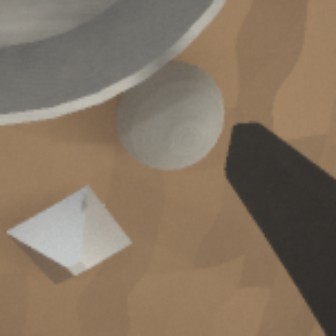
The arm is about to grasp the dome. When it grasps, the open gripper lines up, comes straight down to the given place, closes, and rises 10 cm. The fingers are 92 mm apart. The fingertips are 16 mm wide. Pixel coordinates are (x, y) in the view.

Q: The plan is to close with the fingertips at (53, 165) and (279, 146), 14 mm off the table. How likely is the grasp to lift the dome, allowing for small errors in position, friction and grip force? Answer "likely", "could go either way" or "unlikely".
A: unlikely
